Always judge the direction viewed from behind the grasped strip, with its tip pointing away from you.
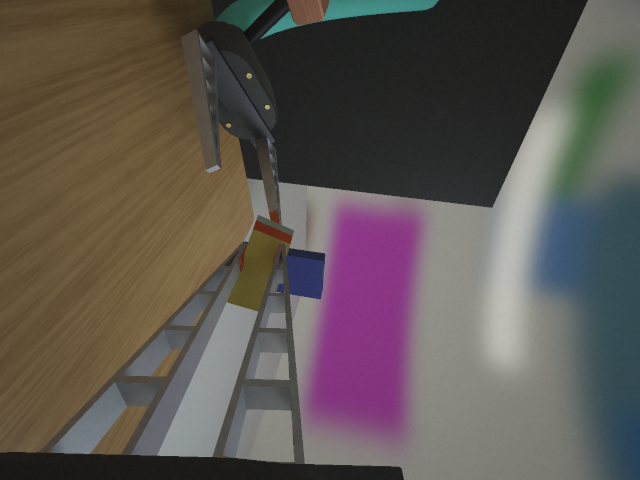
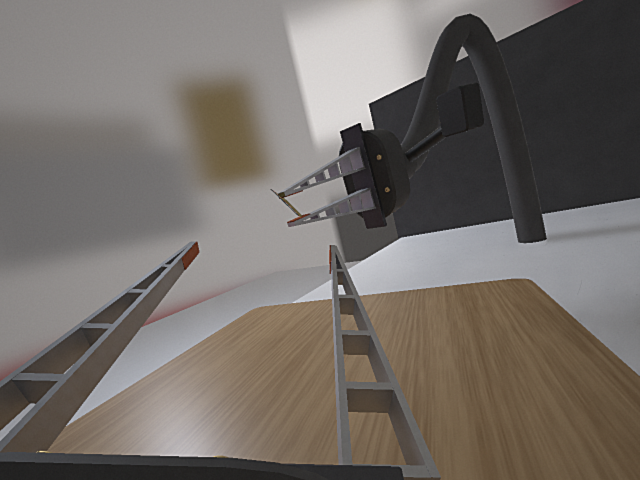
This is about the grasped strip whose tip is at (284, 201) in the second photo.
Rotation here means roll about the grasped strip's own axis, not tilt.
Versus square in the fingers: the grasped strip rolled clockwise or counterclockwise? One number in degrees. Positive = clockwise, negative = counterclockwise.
29
